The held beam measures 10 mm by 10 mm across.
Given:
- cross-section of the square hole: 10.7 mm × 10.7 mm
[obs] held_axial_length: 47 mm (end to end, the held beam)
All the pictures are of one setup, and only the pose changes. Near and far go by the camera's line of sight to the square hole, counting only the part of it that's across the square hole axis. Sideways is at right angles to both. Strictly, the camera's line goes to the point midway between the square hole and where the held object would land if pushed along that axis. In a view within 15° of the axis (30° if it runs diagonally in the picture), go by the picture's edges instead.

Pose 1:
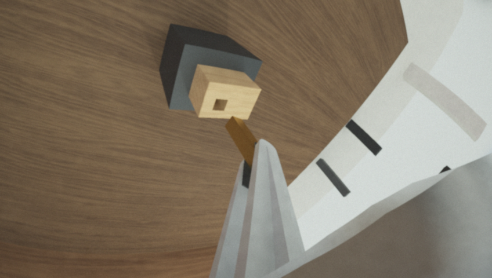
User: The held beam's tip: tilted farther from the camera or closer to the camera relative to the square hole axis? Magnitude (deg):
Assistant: 0°

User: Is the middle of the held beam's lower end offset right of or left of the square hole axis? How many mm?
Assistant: Right, 1 mm

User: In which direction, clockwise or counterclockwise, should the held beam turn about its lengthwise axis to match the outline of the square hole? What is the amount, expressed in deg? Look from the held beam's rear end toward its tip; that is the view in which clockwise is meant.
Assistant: Counterclockwise, 16°

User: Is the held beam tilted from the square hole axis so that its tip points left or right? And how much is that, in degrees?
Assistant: 0°

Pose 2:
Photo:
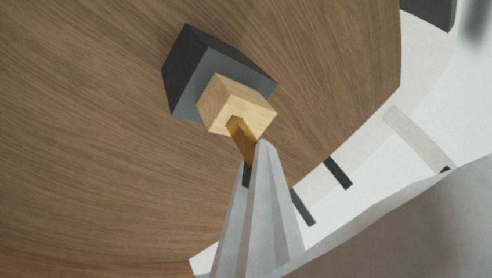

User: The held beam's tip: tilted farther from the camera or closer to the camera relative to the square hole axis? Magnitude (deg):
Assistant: 0°

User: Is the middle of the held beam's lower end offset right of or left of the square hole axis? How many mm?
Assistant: 0 mm

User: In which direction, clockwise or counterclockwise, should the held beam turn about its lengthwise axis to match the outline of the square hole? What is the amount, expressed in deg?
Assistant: 0°

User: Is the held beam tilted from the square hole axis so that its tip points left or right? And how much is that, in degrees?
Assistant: 0°

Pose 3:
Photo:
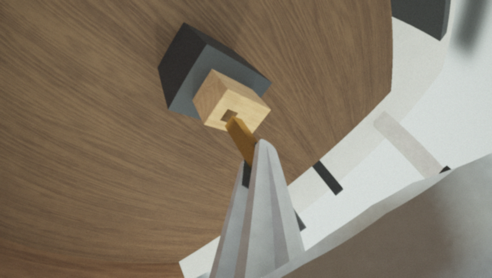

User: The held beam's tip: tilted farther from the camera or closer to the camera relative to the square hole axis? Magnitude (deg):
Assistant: 0°

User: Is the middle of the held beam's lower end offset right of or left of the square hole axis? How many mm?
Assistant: 0 mm

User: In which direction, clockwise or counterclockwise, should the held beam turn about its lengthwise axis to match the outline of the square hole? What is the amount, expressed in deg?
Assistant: 0°

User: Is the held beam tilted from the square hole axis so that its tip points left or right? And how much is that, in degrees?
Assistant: 0°

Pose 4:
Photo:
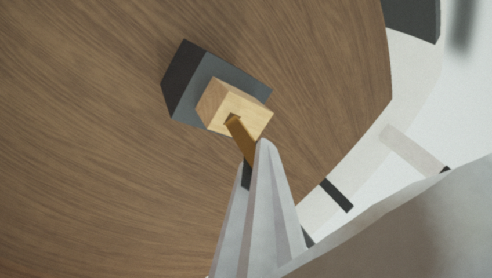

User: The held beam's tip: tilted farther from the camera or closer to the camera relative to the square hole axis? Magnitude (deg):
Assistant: Closer, 7°

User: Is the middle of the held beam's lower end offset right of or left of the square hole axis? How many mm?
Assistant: Left, 1 mm

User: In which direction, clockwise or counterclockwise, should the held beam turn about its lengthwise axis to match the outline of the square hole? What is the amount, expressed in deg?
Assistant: Counterclockwise, 18°

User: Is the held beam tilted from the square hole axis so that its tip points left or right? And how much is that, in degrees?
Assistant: Right, 5°

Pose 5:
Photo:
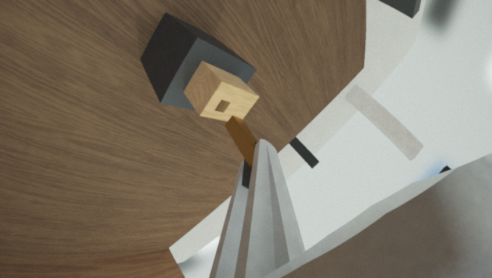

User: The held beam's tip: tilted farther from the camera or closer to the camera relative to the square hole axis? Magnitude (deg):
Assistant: Farther, 9°

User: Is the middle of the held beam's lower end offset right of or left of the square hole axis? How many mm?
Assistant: Left, 1 mm

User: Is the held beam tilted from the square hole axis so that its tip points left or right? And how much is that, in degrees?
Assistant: Right, 5°

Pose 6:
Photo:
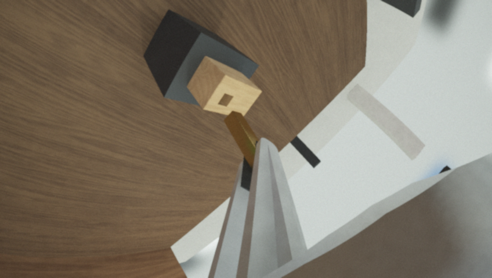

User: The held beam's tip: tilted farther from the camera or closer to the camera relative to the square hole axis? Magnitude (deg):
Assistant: Closer, 3°

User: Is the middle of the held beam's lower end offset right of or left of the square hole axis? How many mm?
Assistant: Left, 4 mm

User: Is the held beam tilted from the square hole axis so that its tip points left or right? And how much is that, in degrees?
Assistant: Right, 7°

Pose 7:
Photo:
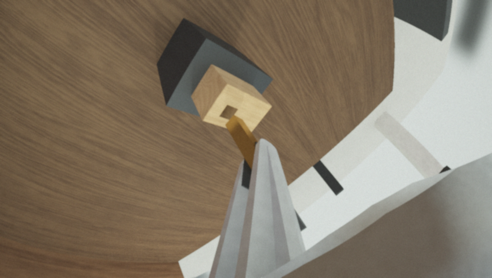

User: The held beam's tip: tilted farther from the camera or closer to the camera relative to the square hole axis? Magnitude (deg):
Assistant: 0°

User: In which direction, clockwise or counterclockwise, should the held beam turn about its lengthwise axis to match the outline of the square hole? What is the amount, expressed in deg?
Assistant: Counterclockwise, 6°

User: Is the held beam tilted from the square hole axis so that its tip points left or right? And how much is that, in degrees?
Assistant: Right, 1°
